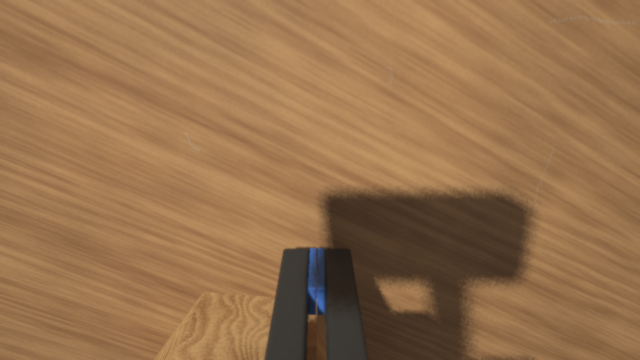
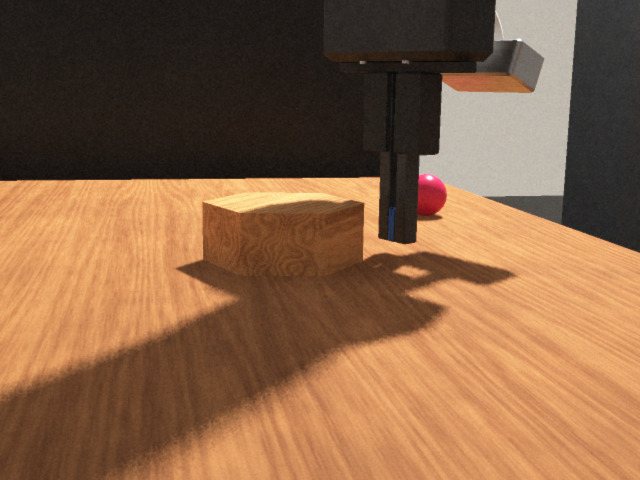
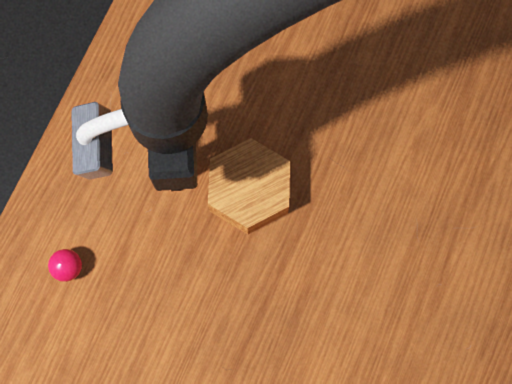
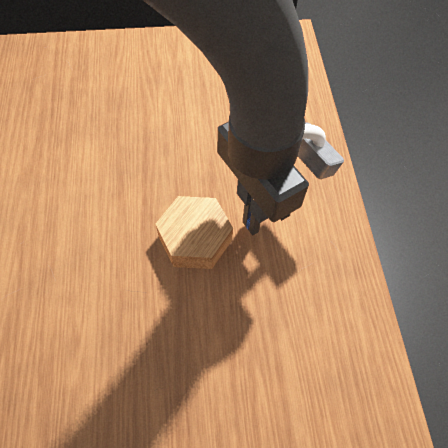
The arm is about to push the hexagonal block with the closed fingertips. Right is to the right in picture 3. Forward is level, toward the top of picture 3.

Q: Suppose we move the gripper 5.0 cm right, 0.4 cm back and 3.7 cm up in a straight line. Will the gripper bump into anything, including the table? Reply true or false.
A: true
